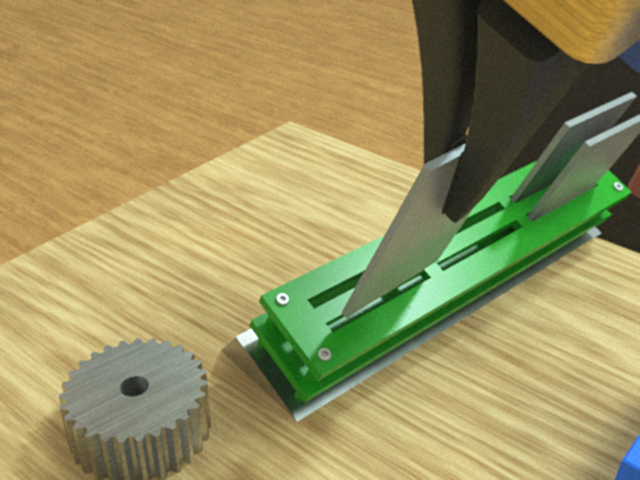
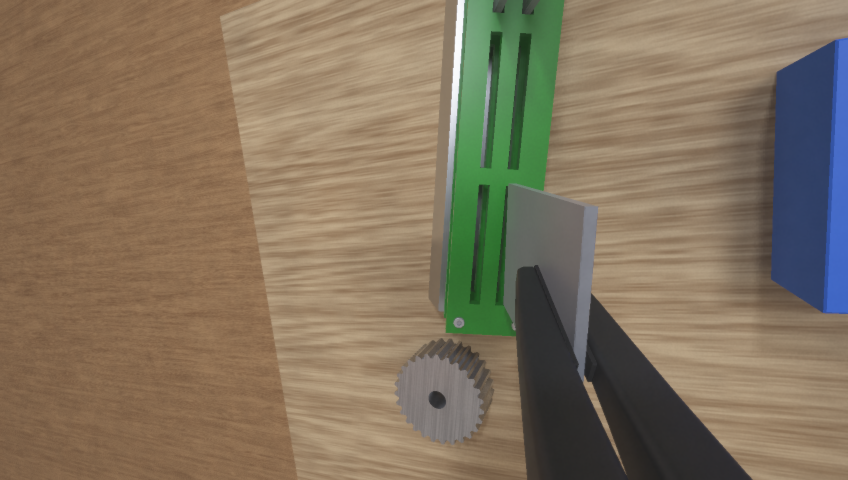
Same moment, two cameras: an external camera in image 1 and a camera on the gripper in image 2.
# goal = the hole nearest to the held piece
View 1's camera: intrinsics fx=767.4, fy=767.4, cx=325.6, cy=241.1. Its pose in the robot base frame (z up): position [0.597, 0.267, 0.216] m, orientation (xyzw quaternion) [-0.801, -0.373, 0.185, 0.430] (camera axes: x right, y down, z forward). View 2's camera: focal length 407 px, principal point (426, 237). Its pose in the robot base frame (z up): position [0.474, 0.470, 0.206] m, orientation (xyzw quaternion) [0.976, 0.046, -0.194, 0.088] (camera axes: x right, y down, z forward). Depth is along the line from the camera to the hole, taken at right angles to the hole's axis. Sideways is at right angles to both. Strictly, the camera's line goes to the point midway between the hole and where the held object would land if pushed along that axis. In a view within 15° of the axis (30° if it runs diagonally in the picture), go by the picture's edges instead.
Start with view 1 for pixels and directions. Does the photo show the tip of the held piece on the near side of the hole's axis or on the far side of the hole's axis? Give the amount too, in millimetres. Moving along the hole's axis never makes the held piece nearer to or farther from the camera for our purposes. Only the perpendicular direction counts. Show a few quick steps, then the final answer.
View 1: tip at (391, 285), hole at (380, 299)
View 2: tip at (509, 245), hole at (505, 247)
Let g be the gap along the axis, d the offset away from view 1's camera, and s the offset to the right in view 1
s ≈ 0.7 mm
In view 1 it looks 6.4 mm out along the axis: 0.63 g + 0.78 d = 6.4
In view 2 it looks 0.3 mm out along the axis: 0.29 g - 0.89 d + 0.36 s = 0.3
Solving: g = 7.3 mm, d = 2.3 mm
So: far side, 2.3 mm

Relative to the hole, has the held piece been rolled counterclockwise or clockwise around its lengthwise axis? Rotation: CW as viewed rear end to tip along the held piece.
counterclockwise
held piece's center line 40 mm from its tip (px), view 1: (432, 220)
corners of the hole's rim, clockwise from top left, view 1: (325, 323), (424, 269), (431, 277), (332, 332)
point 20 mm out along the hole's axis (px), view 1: (399, 269)
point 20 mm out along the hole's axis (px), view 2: (515, 258)
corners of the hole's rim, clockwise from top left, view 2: (506, 185), (517, 186), (505, 305), (495, 305)
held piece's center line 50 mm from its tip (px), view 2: (544, 282)
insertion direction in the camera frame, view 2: [0.00, -0.19, 0.98]
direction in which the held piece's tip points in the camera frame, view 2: [0.00, -0.19, 0.98]
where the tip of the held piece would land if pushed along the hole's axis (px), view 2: (505, 242)
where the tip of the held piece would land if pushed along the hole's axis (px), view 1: (385, 296)
